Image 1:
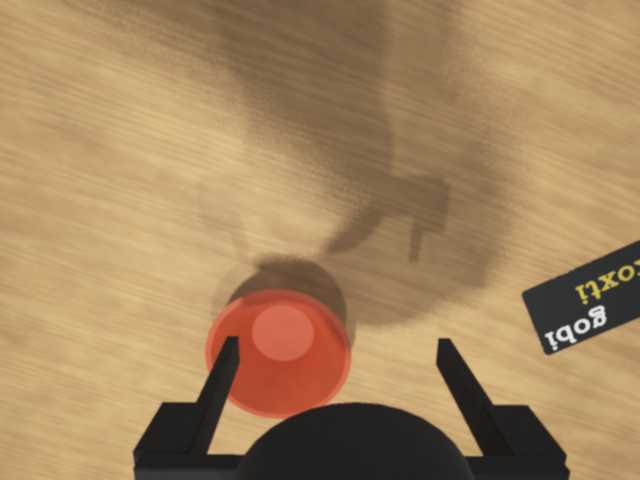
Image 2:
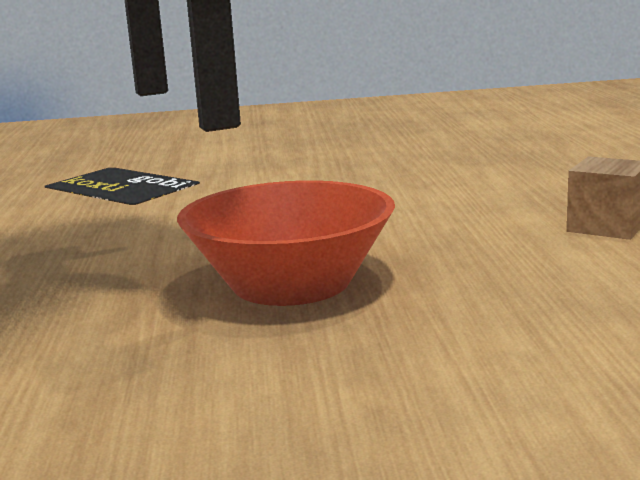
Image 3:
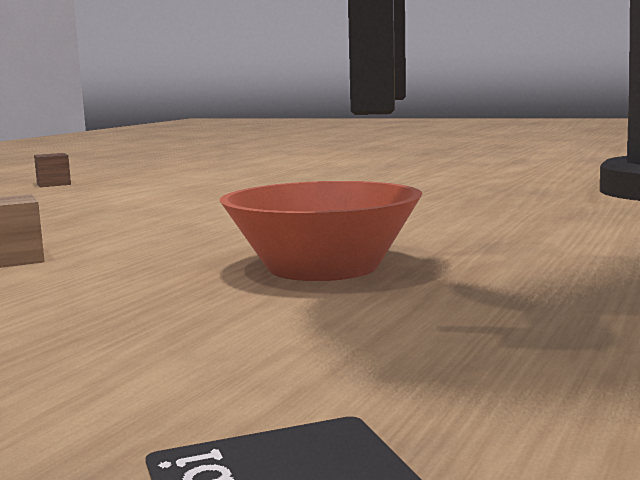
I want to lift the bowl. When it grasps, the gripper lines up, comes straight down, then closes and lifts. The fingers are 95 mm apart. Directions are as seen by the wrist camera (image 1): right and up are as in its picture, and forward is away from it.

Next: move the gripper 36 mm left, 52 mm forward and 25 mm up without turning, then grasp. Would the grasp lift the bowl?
No.
